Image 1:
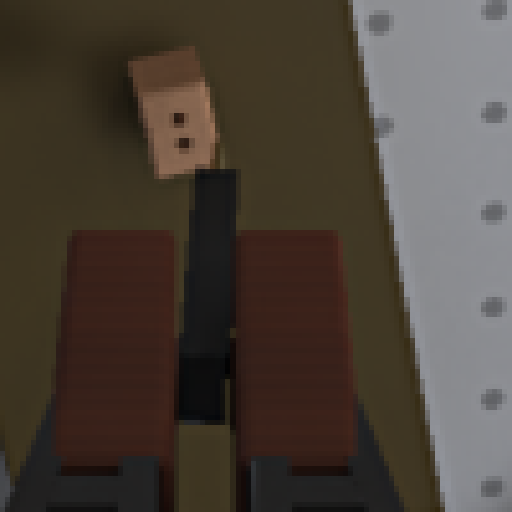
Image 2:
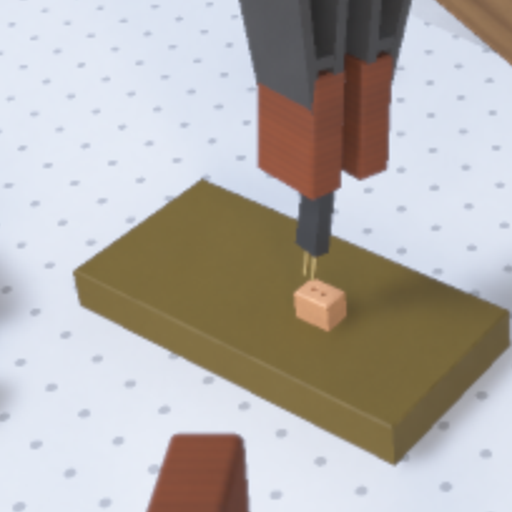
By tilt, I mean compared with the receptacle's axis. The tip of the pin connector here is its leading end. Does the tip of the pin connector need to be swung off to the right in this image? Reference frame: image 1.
No.
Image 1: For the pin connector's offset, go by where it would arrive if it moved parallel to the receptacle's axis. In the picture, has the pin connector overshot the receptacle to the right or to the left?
It has overshot to the right.
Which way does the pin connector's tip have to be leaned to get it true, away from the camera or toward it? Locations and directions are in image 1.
Toward
